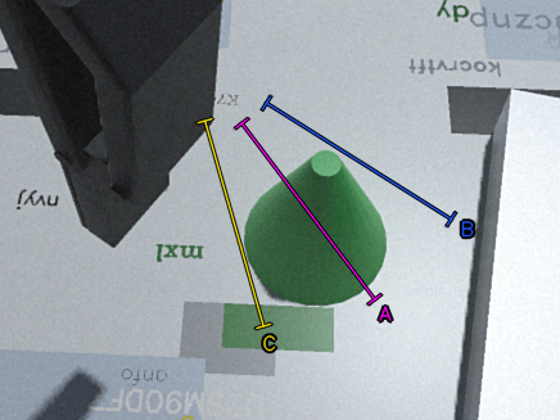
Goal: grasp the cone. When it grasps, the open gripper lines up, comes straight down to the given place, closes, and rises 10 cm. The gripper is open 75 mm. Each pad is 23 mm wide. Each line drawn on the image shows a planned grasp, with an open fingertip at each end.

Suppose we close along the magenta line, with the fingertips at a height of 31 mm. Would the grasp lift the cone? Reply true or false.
true
